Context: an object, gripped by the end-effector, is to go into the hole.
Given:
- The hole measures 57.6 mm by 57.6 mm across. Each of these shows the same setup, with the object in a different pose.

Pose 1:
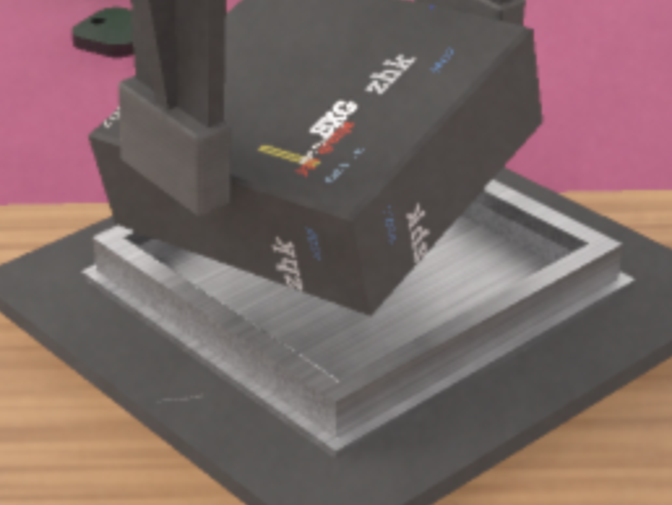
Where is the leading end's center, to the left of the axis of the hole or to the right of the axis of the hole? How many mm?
left, 4 mm
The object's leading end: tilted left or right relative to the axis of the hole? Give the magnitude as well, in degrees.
right, 8°
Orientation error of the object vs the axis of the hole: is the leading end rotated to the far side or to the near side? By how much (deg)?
far side, 8°
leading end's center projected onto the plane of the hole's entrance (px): x=331, y=236

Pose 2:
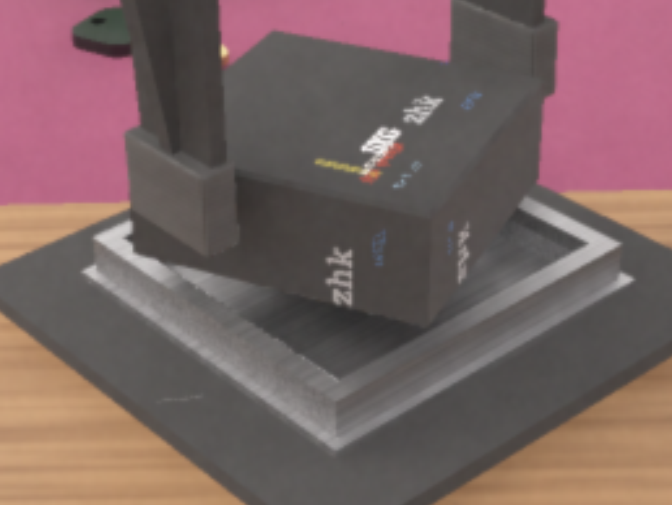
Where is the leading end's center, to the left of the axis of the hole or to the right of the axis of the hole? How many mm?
left, 2 mm
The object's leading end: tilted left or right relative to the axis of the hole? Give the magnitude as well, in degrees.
left, 2°
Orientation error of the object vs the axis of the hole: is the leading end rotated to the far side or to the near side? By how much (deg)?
near side, 2°
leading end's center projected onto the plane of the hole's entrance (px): x=342, y=234

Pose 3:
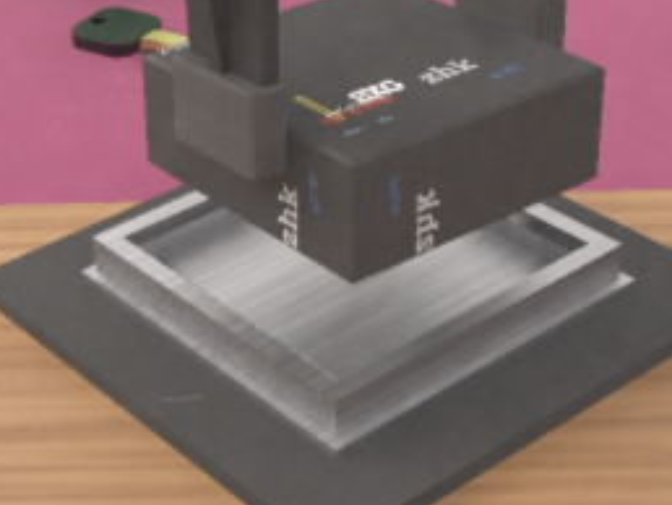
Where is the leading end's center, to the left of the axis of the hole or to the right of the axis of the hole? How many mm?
right, 3 mm
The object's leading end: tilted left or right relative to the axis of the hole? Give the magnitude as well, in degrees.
left, 1°
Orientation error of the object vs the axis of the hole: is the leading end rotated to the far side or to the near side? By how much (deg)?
near side, 3°
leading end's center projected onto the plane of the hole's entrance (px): x=370, y=249

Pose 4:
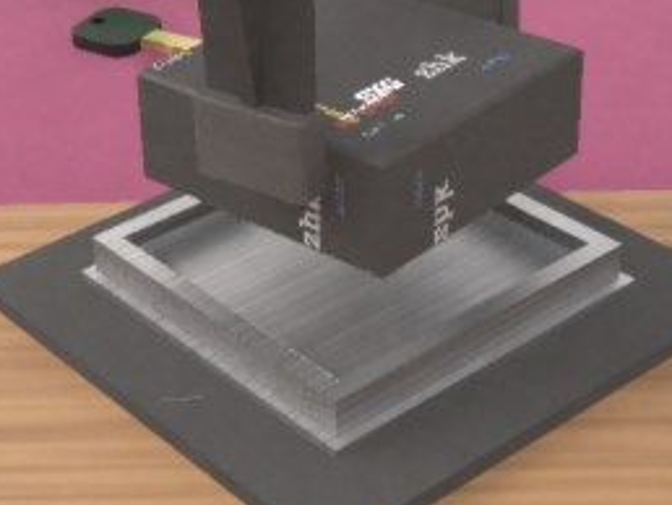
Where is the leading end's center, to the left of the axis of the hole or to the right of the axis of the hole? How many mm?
right, 2 mm
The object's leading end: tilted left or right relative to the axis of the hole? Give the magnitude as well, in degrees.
left, 1°
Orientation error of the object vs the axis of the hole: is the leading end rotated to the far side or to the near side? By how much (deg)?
near side, 2°
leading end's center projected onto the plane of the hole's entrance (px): x=362, y=223

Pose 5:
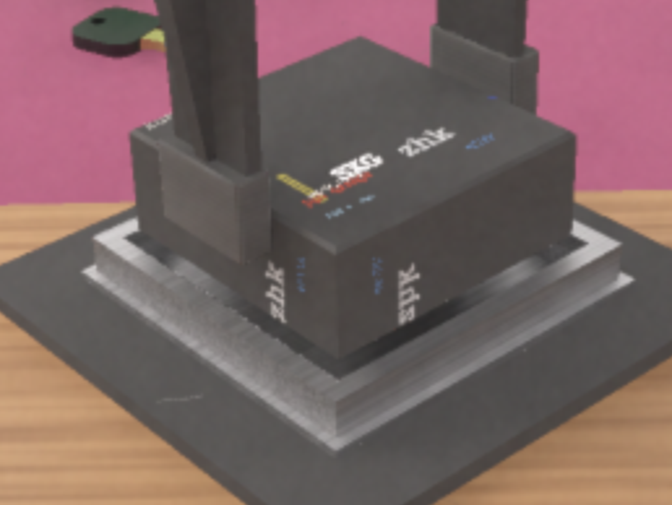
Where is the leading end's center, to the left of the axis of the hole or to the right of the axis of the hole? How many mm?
0 mm
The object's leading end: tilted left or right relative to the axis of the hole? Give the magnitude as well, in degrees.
0°
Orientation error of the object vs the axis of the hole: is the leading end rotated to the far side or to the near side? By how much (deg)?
0°
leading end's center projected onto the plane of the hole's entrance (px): x=352, y=240

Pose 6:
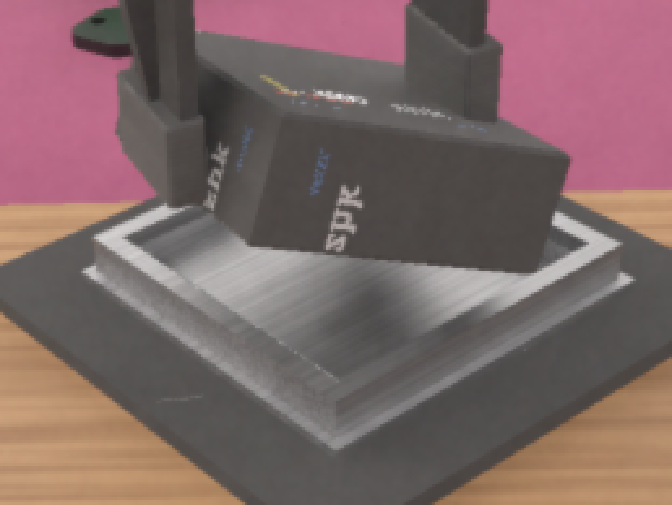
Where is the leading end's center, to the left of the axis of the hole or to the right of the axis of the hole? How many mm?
left, 6 mm
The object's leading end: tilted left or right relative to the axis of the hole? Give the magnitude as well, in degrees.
left, 17°
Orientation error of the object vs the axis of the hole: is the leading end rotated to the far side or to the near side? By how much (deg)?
near side, 17°
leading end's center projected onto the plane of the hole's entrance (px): x=319, y=270

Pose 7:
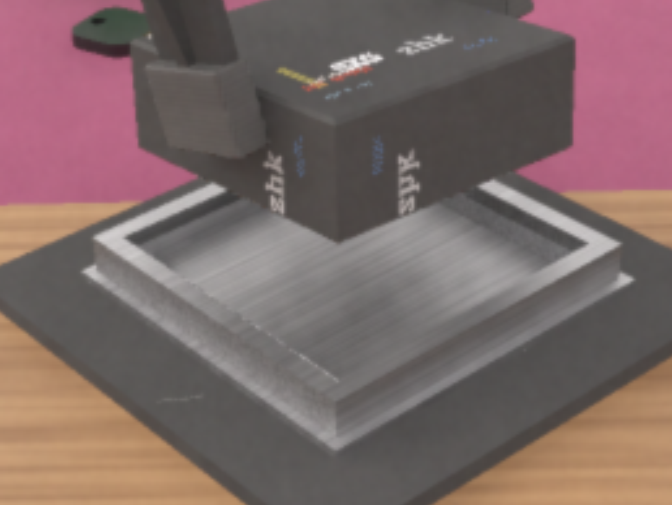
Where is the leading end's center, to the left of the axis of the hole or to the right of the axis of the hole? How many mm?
0 mm
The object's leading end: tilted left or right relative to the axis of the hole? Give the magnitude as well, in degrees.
0°
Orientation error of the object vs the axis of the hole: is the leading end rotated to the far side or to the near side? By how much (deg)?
near side, 6°
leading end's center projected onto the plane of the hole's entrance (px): x=353, y=218
